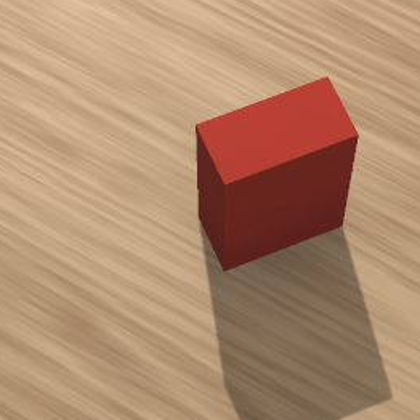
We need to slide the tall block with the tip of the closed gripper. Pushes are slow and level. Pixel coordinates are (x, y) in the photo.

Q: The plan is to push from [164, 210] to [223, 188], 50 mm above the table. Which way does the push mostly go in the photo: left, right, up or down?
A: right

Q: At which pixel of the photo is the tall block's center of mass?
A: [273, 178]

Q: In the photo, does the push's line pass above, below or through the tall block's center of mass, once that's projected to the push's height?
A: Through it

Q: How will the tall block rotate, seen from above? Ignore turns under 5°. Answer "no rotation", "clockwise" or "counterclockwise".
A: no rotation
